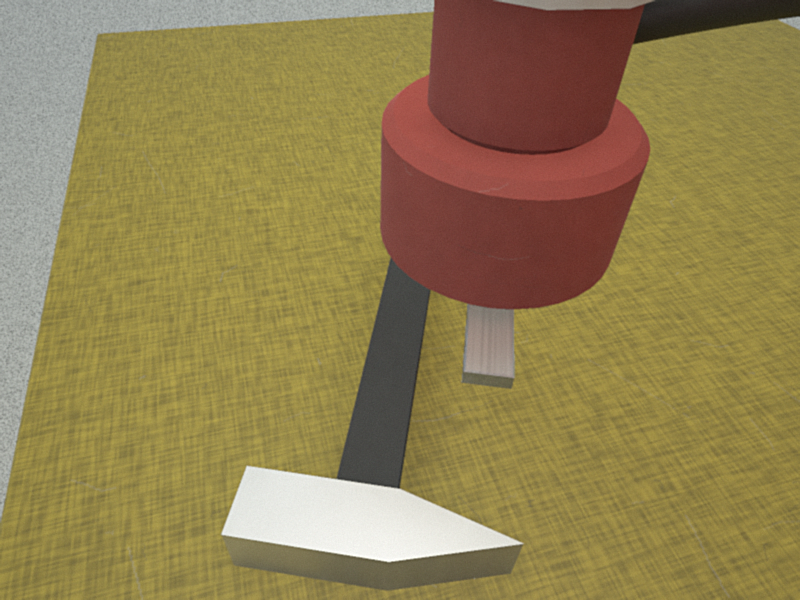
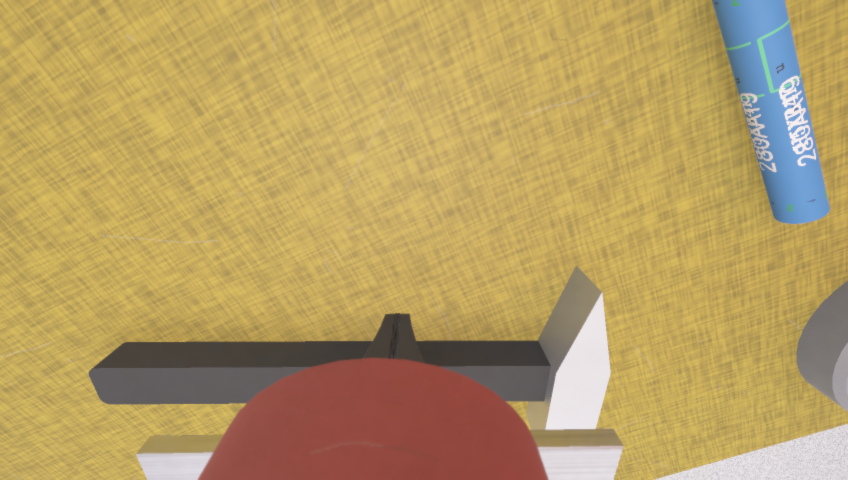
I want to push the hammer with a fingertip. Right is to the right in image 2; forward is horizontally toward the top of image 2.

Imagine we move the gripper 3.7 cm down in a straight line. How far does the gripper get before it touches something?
About 1.3 cm
